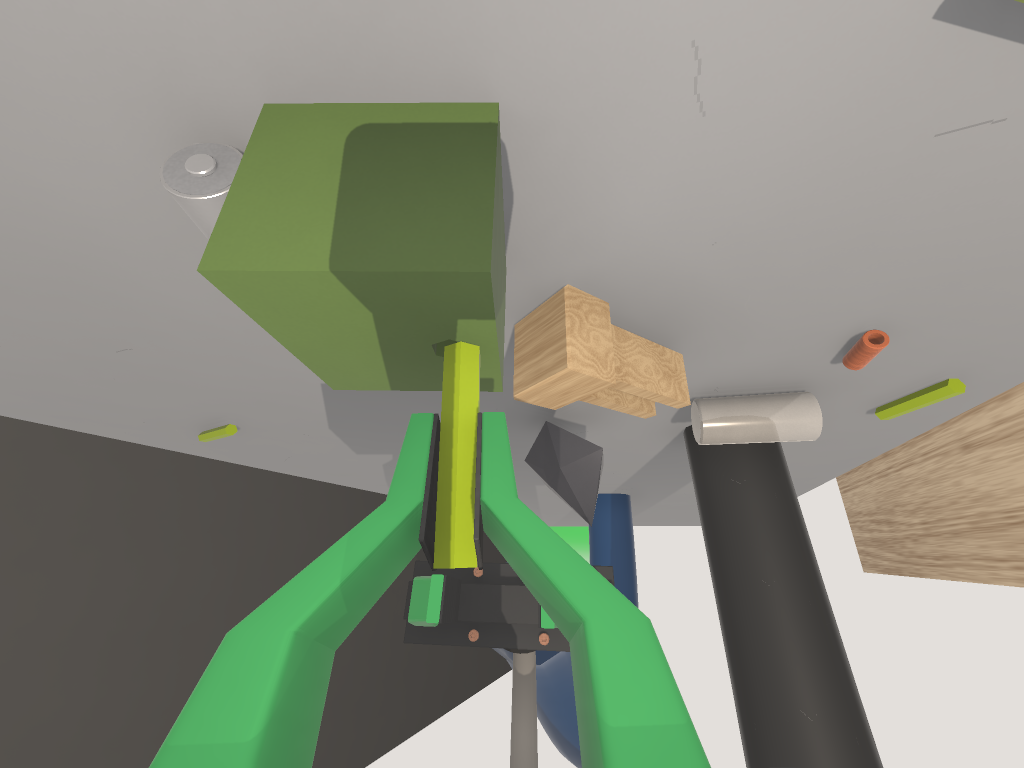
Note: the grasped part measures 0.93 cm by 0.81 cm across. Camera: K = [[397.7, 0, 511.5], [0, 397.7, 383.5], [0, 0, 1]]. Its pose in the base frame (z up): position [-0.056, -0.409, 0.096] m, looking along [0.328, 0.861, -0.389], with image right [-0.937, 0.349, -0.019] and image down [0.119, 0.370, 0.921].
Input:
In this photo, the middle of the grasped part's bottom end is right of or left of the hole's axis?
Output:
Right

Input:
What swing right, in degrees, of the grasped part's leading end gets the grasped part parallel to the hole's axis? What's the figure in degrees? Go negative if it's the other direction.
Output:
2.3

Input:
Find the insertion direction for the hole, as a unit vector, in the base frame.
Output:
[0.00, 0.00, -1.00]

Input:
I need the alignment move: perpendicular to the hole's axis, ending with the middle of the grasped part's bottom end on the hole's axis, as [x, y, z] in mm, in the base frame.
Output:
[2.4, -0.5, 0.0]

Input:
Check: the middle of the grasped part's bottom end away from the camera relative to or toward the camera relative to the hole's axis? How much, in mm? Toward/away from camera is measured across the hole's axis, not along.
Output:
0.7 mm toward

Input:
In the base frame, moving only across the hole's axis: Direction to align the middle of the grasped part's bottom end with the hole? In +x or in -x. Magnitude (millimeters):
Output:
2.4 mm +x

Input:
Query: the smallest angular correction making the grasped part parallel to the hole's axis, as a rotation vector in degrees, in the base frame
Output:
[0, 2, 0]

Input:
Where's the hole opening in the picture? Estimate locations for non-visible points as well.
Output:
[453, 350]

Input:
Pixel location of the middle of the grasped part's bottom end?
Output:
[462, 351]

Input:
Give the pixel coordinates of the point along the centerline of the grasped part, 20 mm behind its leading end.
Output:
[460, 432]

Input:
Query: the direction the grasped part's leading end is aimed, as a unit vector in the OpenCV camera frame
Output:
[-0.02, -0.92, 0.40]

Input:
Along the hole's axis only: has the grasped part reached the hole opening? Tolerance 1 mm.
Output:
Yes

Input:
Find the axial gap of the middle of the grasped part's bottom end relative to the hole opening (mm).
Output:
0.3

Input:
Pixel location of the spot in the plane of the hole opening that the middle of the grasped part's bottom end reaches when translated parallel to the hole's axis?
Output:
[462, 349]
